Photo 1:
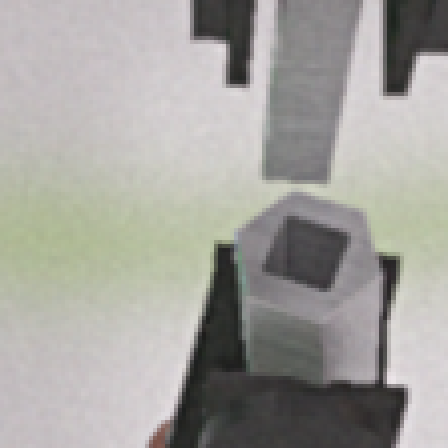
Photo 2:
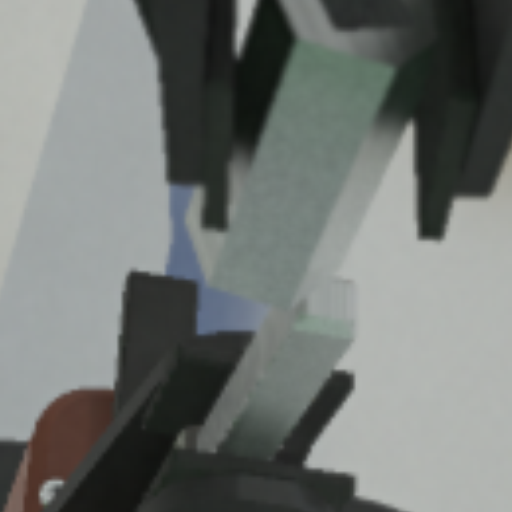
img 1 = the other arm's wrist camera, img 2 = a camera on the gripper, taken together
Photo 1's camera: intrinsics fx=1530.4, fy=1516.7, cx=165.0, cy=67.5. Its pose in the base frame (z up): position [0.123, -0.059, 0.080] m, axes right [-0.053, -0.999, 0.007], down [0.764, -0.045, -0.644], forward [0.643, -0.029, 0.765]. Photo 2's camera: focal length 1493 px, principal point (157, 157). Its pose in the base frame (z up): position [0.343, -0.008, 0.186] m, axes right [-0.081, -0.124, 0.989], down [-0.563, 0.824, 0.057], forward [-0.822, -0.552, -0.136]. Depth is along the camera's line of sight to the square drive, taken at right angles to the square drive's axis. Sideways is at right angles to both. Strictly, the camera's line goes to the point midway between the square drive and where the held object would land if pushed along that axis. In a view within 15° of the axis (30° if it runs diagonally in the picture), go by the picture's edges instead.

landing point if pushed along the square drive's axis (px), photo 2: (249, 269)
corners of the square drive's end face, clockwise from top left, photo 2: (300, 269), (353, 278), (354, 327), (299, 318)
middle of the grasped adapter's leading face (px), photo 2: (261, 246)

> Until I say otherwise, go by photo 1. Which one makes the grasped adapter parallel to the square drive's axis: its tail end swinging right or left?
left
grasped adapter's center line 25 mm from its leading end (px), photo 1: (309, 365)

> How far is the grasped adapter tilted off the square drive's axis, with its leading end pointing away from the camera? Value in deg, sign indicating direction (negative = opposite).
+2

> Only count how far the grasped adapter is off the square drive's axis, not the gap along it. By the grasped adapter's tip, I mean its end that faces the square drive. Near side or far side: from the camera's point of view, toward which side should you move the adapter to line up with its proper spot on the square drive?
Far side
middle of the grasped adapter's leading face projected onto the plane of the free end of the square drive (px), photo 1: (310, 232)
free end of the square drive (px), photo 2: (327, 298)
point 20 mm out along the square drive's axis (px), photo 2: (402, 178)
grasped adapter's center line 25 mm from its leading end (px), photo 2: (337, 54)
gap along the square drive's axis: 4.2 mm

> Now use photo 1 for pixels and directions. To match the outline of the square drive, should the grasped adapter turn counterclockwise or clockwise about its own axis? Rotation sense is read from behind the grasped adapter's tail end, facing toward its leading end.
clockwise
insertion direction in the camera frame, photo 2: [-0.22, 0.56, 0.80]
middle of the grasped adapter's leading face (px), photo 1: (307, 252)
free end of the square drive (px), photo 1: (295, 159)
